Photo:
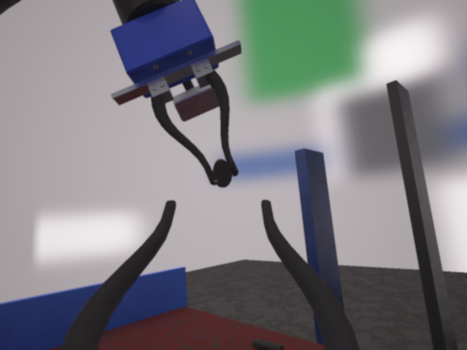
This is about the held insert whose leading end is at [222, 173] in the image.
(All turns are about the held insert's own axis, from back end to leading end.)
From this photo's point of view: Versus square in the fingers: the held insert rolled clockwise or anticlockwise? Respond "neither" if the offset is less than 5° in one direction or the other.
clockwise
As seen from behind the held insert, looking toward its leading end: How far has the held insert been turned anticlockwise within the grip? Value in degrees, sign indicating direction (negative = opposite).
20
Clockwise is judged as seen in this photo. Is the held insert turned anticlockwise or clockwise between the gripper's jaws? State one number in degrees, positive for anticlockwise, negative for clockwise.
-20
